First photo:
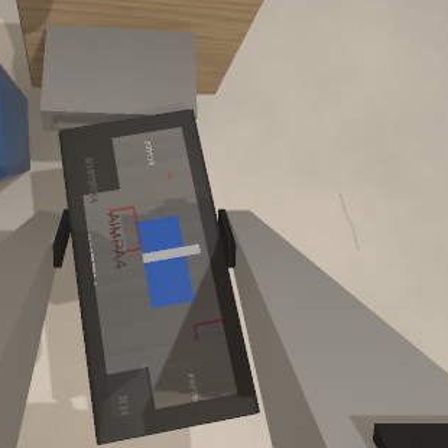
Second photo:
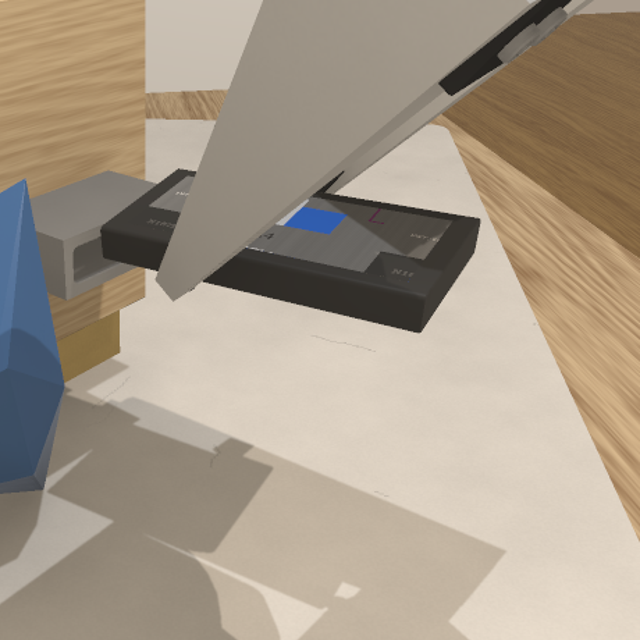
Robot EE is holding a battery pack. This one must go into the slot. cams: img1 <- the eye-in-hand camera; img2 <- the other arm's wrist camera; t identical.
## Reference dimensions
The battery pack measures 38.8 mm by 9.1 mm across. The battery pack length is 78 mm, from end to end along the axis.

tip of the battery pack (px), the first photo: [126, 124]
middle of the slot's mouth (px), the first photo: [118, 123]
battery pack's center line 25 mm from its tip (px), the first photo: [141, 209]
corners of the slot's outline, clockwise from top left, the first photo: [52, 115], [184, 120], [179, 131], [53, 127]
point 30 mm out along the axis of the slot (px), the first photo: [116, 221]
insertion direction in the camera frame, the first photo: [0.00, -0.92, 0.40]
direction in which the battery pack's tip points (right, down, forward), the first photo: [-0.17, -0.91, 0.38]
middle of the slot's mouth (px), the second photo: [127, 243]
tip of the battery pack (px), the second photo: [142, 211]
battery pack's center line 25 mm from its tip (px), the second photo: [229, 229]
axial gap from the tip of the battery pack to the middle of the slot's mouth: 4 mm
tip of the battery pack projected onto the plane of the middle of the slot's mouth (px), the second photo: [131, 208]
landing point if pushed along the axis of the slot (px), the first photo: [126, 112]
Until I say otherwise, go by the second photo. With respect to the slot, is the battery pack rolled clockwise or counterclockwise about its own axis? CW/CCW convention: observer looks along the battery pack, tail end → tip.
counterclockwise
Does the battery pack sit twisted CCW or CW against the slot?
It sits twisted 5.7° CCW.
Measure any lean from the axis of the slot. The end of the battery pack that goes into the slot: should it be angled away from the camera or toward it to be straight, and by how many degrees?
Away from the camera, 8.5°
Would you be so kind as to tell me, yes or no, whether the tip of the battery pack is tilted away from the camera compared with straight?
No
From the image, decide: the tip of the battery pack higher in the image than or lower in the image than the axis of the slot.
higher
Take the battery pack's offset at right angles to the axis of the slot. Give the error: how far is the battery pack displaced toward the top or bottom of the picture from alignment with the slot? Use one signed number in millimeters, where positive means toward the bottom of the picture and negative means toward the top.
-9 mm
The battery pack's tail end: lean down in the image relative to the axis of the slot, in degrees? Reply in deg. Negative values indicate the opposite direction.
-5.0
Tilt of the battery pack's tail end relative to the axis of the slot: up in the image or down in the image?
up
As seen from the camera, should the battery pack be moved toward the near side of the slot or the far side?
far
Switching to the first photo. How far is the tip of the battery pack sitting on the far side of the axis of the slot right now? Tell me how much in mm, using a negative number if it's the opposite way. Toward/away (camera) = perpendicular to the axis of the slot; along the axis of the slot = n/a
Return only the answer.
-9
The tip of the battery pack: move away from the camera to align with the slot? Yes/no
yes
